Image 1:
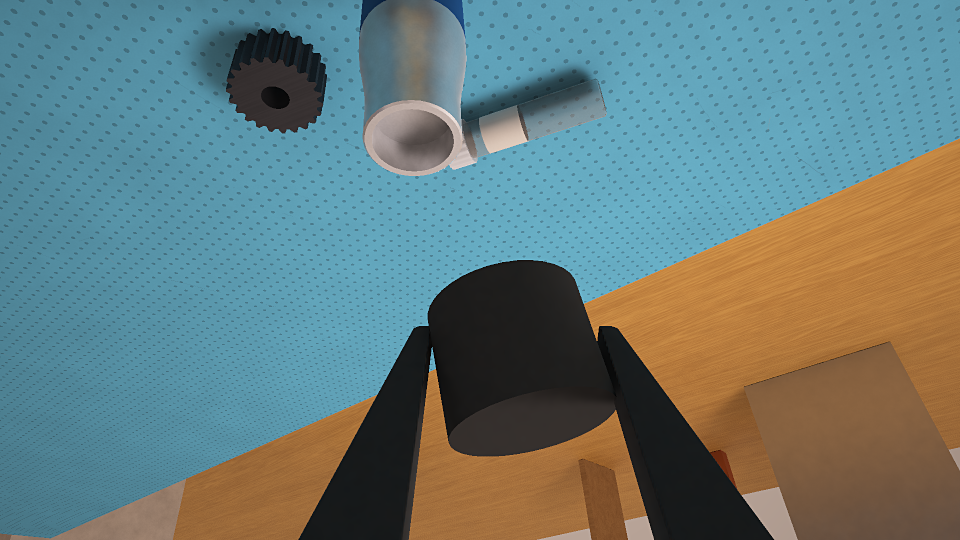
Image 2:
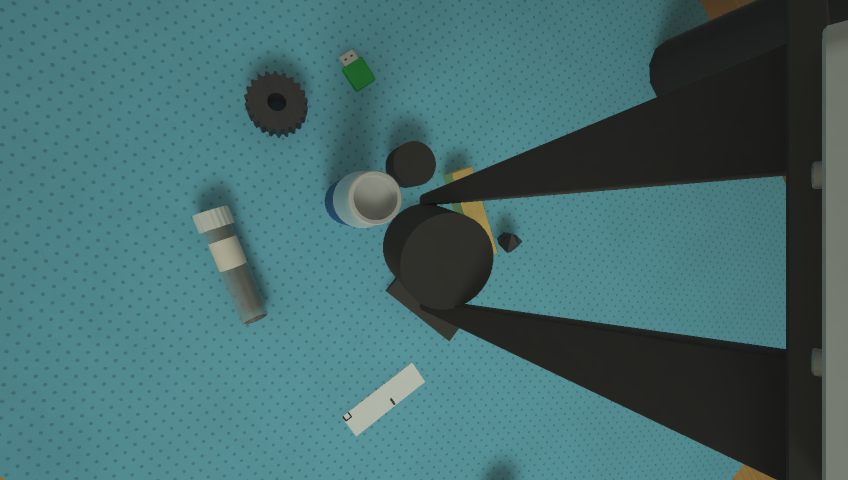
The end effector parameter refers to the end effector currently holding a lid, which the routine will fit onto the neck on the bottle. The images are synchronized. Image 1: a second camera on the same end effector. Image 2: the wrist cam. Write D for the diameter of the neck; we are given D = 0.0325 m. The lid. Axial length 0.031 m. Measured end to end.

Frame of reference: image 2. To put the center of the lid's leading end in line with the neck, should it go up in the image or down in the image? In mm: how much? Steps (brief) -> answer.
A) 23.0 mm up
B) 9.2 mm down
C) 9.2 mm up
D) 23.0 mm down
Leading end at (423, 245), neck at (375, 197)
Gap along the axis ≈ 69.2 mm
Pushed straight on, it lands at (388, 236)
Its miss has a component of 38.4 px down in the image
Scale that way ≈ 1.67 px/mm
Offset = 38.4 / 1.67 = 23.0 mm
So: A
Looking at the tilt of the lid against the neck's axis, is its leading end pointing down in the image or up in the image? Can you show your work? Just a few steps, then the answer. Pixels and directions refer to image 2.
Leading end at (423, 245)
30 mm back along its center line: (447, 261)
If it were straight, that would be at (448, 251)
The difference has a component of 10.2 px down in the image
At about 2.63 px/mm, that's 10.2 / 2.63 = 3.9 mm
Its back end leans asin(3.9 / 30) = 7° that way, so its leading end points up in the image
So: up
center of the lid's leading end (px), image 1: (502, 305)
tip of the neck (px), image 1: (413, 142)
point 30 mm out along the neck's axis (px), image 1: (413, 211)
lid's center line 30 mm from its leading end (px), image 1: (532, 421)
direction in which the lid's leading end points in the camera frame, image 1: [-0.20, -0.80, 0.56]
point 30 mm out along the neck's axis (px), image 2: (387, 196)
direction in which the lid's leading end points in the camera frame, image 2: [-0.30, -0.20, 0.93]
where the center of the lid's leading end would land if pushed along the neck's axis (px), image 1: (483, 119)
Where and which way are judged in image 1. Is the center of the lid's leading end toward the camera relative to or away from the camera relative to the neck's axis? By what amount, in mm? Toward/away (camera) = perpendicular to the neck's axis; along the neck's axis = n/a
toward, 8.3 mm
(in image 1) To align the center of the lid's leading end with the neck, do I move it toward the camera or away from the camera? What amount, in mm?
away, 8.3 mm
